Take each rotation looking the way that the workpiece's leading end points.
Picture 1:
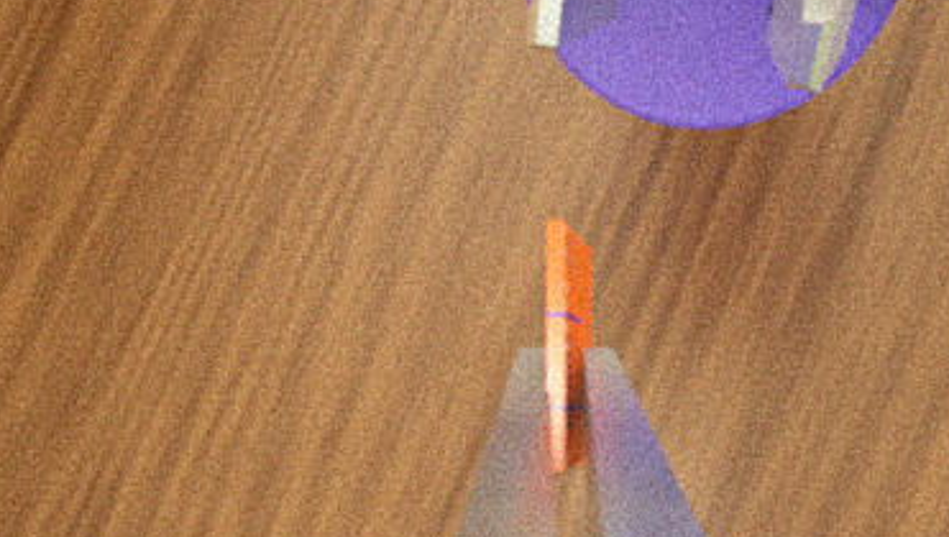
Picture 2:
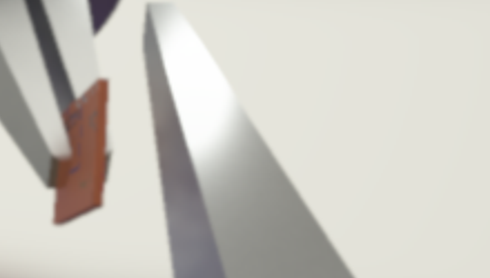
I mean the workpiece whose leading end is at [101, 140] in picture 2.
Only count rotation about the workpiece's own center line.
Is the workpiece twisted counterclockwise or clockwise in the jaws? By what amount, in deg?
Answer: counterclockwise, 12°
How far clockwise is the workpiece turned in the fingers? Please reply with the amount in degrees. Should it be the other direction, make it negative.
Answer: -12
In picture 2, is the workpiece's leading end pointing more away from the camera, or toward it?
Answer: toward
